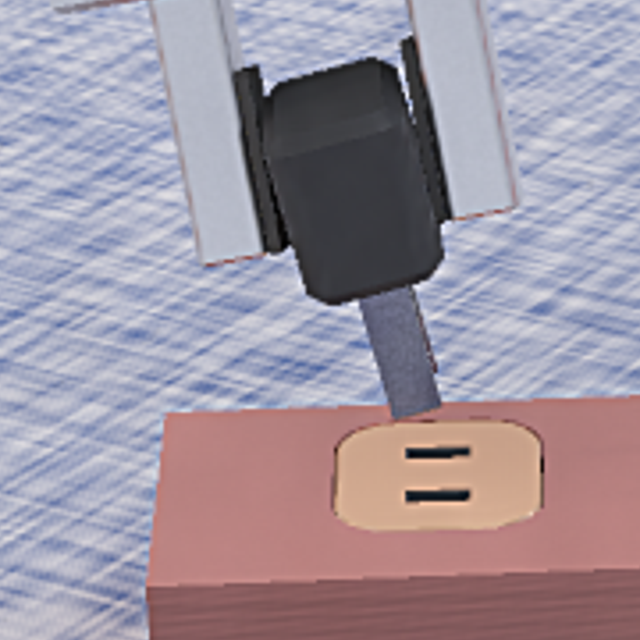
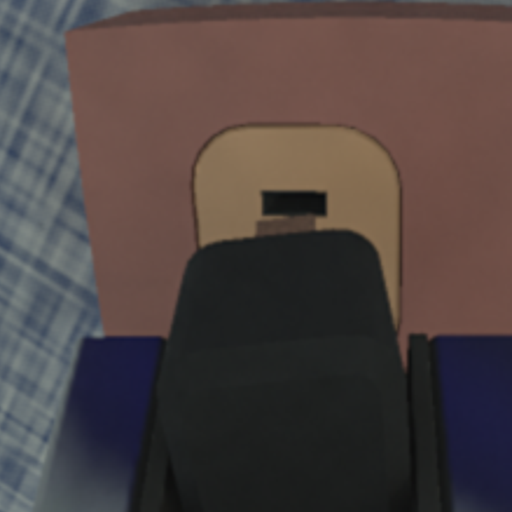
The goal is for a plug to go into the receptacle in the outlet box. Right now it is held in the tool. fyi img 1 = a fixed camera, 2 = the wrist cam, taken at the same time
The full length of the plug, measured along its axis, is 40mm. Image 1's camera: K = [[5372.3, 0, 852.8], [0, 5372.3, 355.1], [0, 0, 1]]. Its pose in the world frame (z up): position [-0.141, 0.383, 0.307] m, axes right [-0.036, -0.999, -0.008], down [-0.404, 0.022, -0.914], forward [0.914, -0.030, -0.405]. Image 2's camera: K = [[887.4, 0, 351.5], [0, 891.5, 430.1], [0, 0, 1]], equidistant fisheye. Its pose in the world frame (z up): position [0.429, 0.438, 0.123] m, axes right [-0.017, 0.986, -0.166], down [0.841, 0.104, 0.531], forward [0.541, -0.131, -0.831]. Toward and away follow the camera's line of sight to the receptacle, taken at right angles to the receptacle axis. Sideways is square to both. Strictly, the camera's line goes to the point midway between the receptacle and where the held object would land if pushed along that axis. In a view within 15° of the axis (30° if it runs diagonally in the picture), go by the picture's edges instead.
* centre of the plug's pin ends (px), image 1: (416, 395)
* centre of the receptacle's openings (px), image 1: (438, 473)
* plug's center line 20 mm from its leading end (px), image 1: (372, 248)
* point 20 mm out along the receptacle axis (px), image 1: (432, 327)
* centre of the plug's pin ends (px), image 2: (292, 275)
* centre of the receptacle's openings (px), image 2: (296, 252)
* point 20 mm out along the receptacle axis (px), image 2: (254, 320)
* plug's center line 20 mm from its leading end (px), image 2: (293, 369)
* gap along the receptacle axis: 11.7 mm
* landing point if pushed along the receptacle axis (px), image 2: (313, 239)
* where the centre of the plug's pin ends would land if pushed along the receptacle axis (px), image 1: (420, 480)

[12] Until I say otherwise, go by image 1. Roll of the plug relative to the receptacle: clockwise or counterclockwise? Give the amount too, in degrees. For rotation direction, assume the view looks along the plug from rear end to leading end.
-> 3° counterclockwise

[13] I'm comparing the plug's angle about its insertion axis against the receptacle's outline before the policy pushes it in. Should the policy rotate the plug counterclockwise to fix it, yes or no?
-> No.

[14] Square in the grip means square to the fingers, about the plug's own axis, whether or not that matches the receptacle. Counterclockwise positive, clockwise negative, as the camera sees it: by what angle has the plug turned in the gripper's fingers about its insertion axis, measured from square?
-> 4°

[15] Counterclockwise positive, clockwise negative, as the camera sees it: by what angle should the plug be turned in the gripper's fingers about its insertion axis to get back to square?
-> -4°

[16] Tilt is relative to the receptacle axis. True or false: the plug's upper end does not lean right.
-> true

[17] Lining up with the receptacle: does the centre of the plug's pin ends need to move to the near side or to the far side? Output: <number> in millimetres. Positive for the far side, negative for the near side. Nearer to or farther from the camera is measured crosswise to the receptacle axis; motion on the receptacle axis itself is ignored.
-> 1.8

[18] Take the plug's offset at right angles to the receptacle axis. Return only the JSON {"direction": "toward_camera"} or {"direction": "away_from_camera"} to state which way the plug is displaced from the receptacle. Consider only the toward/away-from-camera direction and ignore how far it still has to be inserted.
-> {"direction": "toward_camera"}

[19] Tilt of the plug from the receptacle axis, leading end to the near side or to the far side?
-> near side
